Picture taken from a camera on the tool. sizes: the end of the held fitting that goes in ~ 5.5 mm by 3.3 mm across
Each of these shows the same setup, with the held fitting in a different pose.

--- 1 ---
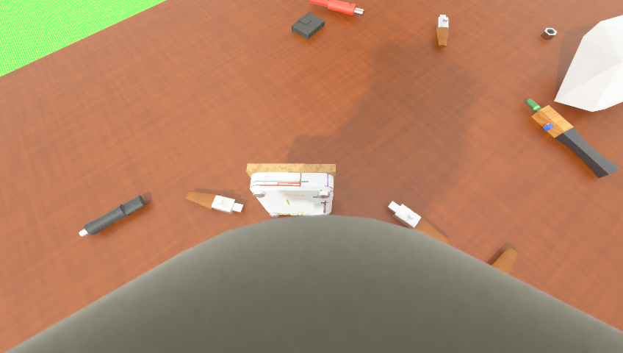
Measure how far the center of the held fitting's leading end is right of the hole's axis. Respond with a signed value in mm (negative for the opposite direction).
1
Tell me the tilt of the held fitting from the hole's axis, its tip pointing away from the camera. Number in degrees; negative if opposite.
3
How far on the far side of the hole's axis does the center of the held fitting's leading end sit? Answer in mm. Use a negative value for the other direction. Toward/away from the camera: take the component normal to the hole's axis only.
0
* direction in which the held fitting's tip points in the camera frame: [0.07, -0.89, 0.44]

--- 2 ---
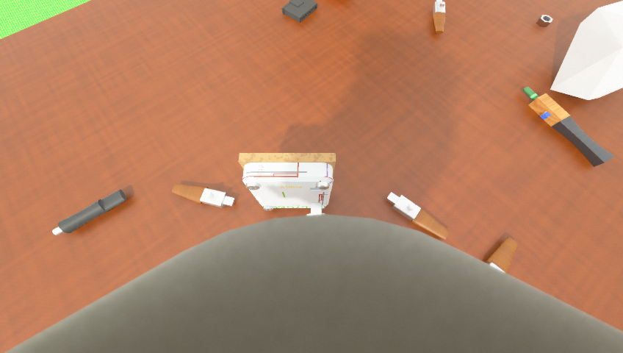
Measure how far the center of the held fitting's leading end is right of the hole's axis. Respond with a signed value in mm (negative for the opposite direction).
0
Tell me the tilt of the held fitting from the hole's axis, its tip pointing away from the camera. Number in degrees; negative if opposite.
-1
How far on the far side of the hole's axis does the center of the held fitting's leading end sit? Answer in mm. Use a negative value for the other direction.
6
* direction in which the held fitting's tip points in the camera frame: [-0.01, -0.94, 0.35]

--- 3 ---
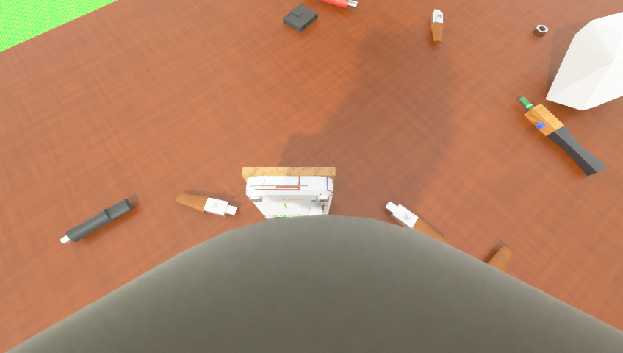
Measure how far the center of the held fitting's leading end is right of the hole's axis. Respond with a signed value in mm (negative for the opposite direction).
0
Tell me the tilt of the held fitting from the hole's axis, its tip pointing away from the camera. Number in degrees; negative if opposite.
0
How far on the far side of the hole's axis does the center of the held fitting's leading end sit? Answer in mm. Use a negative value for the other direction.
0
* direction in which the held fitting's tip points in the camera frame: [0.00, -0.93, 0.37]

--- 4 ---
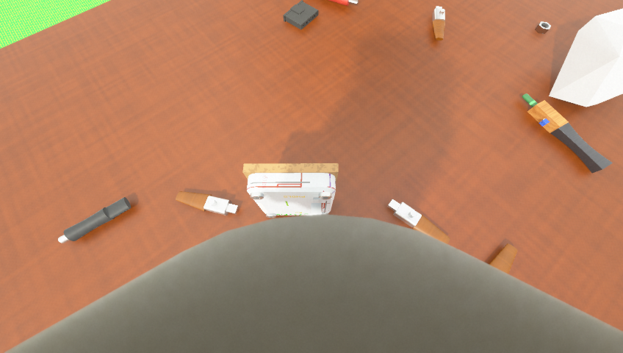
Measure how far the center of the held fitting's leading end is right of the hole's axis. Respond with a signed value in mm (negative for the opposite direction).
-1
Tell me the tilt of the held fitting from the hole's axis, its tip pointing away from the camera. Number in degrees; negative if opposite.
0
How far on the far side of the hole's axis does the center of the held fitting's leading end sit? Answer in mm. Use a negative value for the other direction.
3
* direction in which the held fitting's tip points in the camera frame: [-0.01, -0.93, 0.38]

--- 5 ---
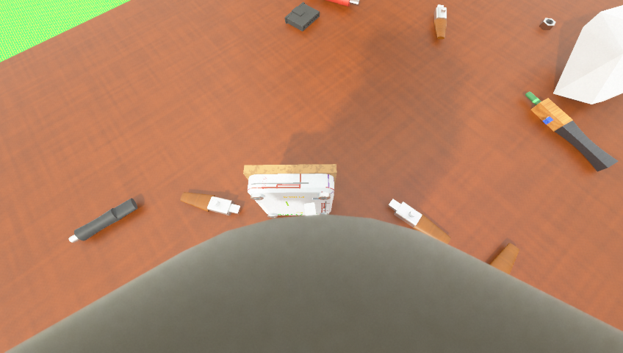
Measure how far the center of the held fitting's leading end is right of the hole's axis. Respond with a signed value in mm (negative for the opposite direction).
-5
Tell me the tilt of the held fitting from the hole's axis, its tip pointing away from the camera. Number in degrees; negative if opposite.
-7
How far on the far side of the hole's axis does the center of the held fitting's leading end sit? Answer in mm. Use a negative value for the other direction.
-3
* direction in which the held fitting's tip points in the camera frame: [-0.15, -0.96, 0.25]

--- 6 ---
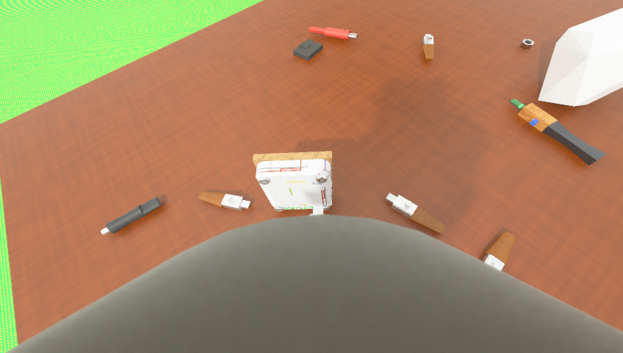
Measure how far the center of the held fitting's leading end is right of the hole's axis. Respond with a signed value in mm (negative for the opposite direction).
1
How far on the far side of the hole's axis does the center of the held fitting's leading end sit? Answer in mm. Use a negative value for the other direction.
-3
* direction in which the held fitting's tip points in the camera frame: [0.04, -0.82, 0.57]

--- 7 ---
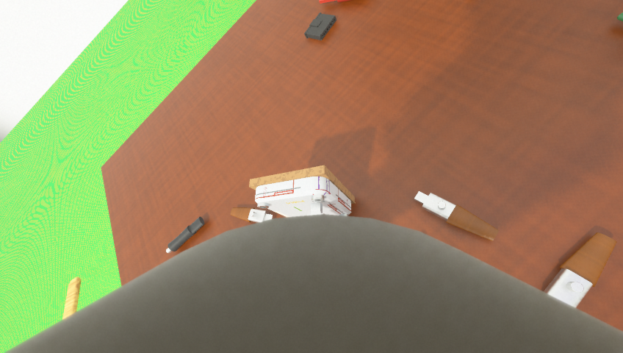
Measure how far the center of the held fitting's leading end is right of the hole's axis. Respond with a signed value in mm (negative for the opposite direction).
-1
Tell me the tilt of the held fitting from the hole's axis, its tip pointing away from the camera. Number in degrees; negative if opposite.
-1
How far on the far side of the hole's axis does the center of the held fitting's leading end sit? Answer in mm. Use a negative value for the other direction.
-2
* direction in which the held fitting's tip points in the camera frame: [0.00, -0.93, 0.37]

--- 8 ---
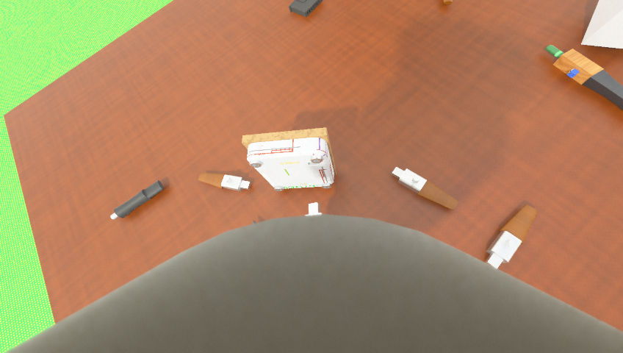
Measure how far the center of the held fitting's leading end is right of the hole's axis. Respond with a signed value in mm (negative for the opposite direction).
0
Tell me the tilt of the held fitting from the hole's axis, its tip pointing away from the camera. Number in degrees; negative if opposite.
1
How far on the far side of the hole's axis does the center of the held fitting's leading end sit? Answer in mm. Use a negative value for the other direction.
3
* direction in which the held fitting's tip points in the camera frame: [-0.04, -0.92, 0.38]
